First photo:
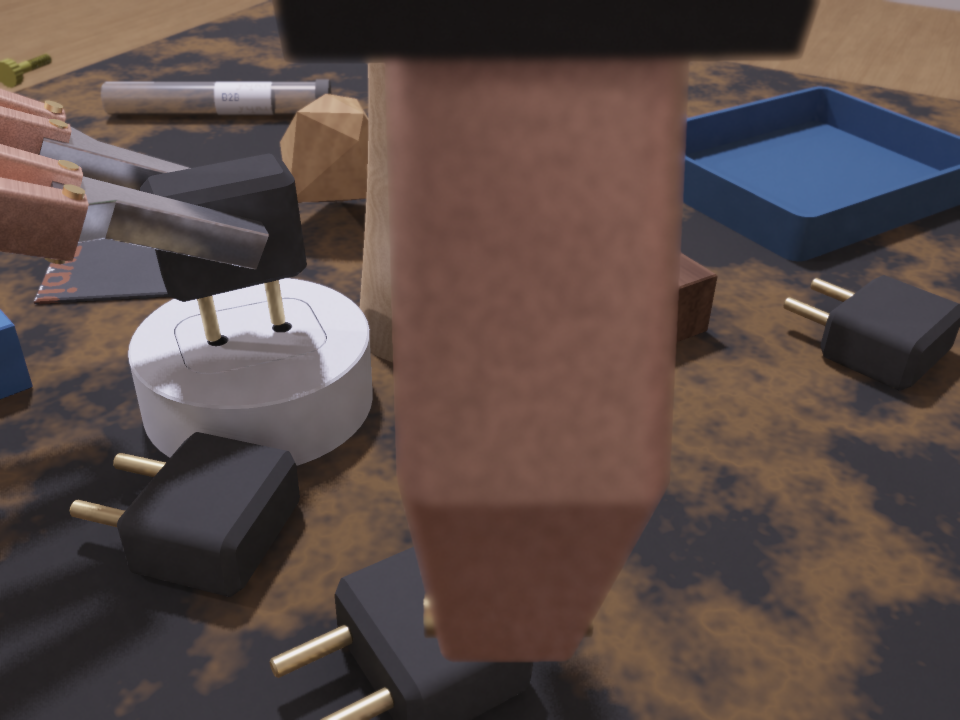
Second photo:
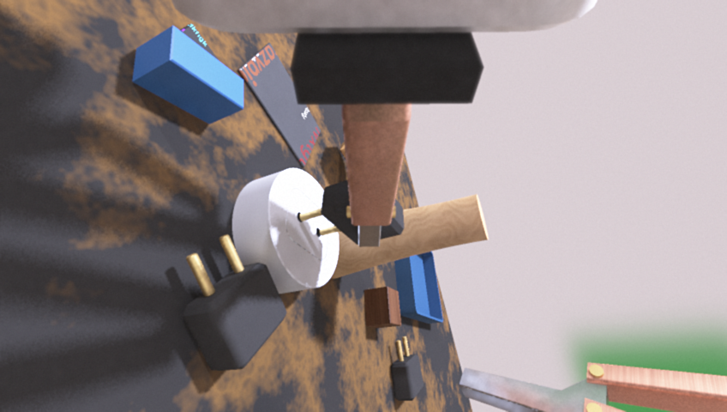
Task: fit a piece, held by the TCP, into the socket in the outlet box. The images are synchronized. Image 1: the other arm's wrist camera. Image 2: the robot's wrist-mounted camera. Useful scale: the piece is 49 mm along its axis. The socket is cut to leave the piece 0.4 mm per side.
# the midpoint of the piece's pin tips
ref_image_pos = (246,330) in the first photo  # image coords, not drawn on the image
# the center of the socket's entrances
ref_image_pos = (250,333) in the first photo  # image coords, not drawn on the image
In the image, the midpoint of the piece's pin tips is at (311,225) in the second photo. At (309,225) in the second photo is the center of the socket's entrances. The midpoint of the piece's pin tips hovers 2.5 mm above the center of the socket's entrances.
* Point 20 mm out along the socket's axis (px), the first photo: (242,274)
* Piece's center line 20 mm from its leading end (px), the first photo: (234,271)
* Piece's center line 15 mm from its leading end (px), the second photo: (334,219)
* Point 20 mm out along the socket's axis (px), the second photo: (340,217)
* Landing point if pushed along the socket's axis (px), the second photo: (308,226)
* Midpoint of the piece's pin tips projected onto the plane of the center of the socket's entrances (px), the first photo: (247,337)
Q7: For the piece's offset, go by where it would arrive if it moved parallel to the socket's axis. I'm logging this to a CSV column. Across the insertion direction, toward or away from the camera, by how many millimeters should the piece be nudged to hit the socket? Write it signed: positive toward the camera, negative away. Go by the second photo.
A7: -2
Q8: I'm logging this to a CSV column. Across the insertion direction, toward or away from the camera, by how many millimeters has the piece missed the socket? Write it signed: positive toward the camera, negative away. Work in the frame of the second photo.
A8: 2
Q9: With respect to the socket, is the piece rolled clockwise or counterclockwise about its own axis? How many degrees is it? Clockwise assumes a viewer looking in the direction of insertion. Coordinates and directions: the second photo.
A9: 0°
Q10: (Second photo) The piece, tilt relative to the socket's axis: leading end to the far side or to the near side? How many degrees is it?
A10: 2° to the far side
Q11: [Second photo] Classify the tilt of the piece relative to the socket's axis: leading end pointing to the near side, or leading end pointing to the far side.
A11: Far side
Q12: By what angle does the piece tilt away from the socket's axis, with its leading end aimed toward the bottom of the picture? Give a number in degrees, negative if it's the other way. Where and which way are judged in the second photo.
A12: 1
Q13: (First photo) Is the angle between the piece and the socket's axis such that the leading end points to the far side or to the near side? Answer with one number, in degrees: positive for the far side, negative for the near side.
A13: 1
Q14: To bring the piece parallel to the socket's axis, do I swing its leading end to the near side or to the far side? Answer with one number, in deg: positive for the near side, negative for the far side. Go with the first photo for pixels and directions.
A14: 1
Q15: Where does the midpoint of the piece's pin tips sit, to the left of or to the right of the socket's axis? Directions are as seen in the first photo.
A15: Left
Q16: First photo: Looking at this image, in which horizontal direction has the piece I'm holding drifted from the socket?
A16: To the left.
